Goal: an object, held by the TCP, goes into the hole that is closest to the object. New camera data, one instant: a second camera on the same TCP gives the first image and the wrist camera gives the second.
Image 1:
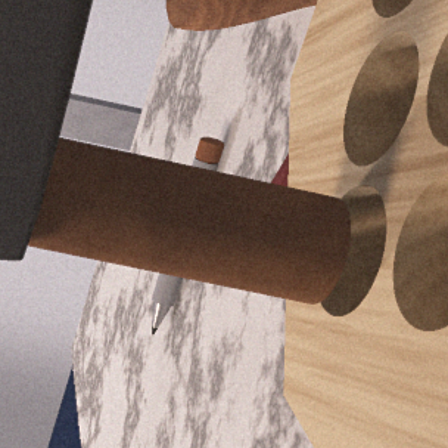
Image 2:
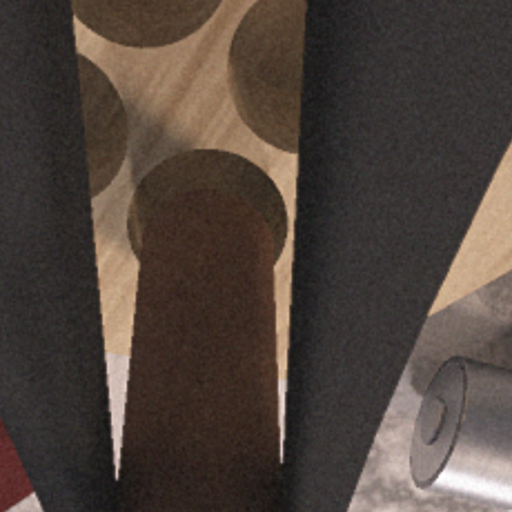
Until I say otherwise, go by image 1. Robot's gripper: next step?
It's lined up and straight, so push it straight in.
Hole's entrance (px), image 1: (348, 250)
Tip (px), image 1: (322, 250)
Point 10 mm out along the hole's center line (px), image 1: (291, 239)
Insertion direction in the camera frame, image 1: [0.98, 0.19, 0.09]
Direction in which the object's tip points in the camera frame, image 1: [0.98, 0.20, 0.08]
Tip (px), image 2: (207, 251)
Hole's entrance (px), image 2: (207, 227)
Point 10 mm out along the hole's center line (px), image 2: (207, 265)
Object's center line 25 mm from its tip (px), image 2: (203, 356)
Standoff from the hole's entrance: 3.9 mm
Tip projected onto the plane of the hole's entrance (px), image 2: (207, 237)
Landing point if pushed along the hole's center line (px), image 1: (343, 255)
